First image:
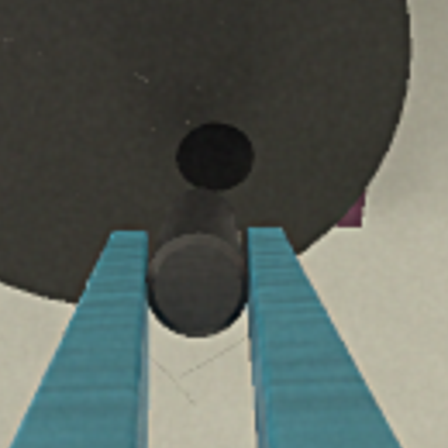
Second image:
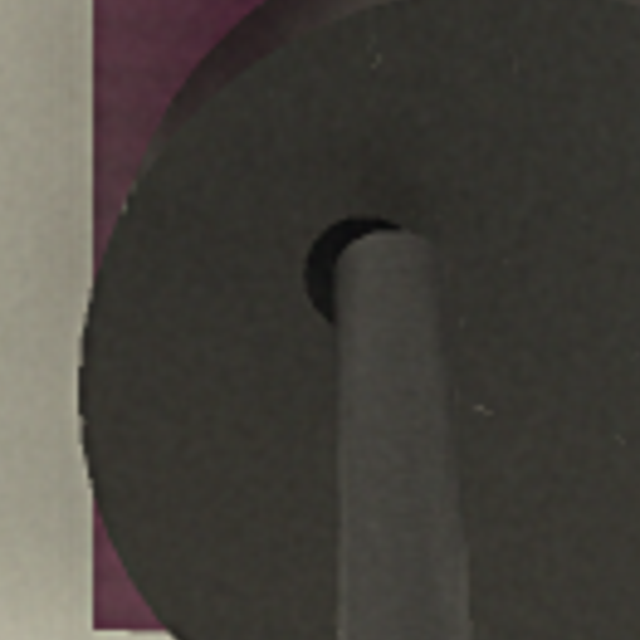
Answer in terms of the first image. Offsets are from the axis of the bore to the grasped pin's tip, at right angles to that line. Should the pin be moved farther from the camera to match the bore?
No
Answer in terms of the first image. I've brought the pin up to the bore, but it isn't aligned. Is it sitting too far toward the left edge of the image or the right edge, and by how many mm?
The left edge, 3 mm
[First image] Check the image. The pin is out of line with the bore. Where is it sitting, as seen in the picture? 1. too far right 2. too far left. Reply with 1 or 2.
2
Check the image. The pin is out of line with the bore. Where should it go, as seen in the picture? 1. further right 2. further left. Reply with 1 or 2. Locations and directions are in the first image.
1
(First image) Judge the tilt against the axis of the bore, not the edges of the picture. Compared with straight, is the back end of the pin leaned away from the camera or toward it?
Toward the camera
